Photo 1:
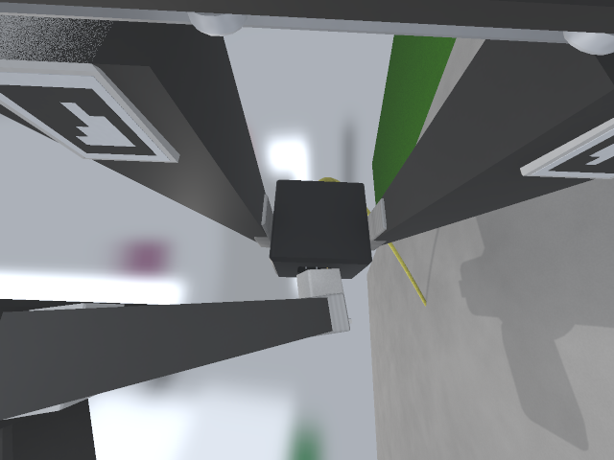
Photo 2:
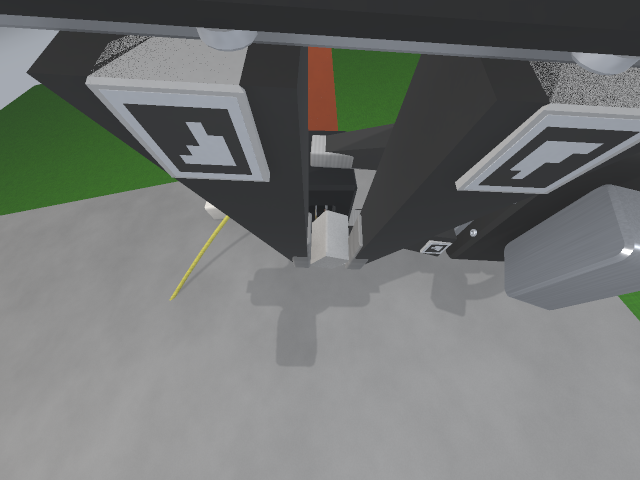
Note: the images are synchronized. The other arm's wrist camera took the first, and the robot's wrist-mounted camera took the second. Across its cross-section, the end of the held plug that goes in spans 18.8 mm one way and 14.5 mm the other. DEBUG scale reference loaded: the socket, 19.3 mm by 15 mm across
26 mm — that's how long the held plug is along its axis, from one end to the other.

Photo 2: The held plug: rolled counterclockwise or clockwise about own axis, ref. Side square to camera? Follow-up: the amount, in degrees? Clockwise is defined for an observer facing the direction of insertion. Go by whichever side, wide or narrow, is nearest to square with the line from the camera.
clockwise, 29°
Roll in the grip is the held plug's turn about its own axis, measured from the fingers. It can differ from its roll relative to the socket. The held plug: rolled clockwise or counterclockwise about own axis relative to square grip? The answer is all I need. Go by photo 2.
clockwise
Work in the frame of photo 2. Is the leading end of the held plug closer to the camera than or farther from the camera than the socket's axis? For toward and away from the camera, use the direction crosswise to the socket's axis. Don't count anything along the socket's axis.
farther
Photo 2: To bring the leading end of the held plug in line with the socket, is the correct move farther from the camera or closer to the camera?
closer
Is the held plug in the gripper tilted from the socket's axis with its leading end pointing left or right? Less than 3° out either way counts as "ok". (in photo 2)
right
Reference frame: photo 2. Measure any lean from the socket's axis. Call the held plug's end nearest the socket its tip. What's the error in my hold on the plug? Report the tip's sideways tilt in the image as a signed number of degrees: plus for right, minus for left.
4°
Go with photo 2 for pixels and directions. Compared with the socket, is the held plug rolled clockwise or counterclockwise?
clockwise
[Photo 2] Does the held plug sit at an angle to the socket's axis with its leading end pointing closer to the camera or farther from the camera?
closer
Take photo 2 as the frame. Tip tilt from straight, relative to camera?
9° toward the camera.
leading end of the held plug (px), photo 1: [317, 271]
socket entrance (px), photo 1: [315, 270]
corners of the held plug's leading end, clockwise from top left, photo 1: [295, 275], [307, 269], [340, 268], [325, 273]
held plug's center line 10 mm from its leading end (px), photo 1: [320, 291]
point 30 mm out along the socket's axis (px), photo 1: [314, 331]
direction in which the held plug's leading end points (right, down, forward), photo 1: [-0.13, -0.93, 0.35]
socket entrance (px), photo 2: [321, 216]
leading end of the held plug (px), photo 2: [329, 219]
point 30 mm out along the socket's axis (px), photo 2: [323, 263]
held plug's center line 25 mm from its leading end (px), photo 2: [329, 260]
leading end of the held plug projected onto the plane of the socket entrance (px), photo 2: [329, 217]
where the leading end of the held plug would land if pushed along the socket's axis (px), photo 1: [317, 268]
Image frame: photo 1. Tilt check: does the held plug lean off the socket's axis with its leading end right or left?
left
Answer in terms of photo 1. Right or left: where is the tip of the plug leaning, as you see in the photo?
left
